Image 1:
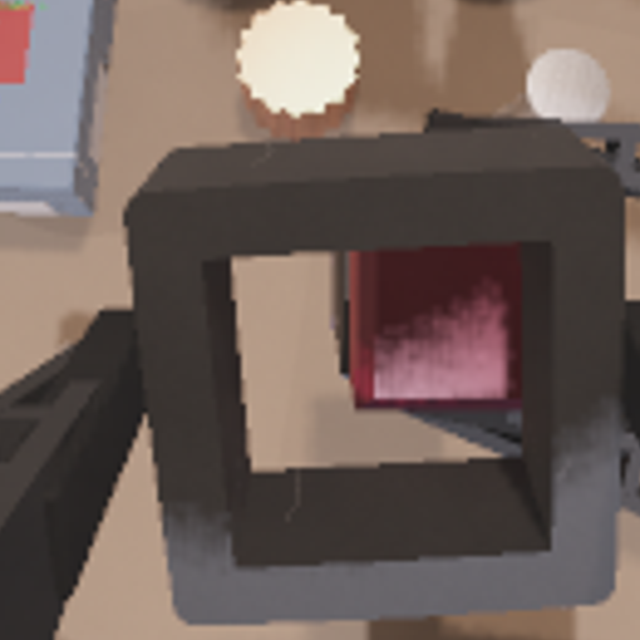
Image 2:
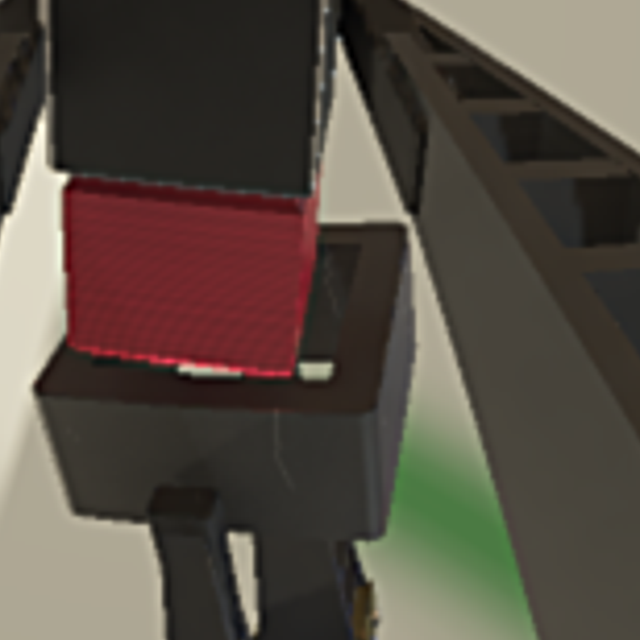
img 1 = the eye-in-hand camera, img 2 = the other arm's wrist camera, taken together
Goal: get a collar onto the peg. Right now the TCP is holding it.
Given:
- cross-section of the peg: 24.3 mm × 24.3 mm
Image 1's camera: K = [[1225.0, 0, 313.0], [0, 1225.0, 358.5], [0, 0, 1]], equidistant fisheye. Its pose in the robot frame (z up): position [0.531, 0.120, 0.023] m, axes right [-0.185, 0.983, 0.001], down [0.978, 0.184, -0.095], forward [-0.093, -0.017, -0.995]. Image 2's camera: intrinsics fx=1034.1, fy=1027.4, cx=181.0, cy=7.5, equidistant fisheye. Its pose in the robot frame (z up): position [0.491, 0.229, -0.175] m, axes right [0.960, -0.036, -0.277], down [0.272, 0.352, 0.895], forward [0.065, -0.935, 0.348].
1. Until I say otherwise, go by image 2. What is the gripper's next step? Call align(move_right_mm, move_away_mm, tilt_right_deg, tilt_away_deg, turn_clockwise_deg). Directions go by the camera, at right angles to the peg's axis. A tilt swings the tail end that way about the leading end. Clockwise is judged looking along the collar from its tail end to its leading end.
align(-4.1, -9.4, -9, 0, 4)
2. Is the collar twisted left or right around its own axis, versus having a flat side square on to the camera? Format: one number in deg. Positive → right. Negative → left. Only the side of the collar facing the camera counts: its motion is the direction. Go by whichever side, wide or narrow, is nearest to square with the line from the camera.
-19
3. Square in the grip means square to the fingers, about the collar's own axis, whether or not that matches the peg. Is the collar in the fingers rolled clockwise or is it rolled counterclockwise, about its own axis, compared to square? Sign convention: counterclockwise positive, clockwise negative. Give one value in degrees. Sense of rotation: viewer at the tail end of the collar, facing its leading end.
2
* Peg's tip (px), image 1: [472, 303]
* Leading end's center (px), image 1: [380, 334]
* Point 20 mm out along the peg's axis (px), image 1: [502, 335]
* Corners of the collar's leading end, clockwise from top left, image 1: [159, 148], [578, 124], [578, 503], [201, 523]
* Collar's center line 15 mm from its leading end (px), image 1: [384, 387]
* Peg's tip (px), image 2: [199, 313]
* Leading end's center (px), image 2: [234, 303]
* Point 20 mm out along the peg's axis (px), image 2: [197, 440]
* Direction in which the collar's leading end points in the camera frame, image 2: [-0.16, -0.94, -0.30]
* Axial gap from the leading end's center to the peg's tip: 4.7 mm
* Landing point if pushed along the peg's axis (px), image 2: [235, 272]
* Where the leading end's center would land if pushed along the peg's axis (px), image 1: [377, 326]
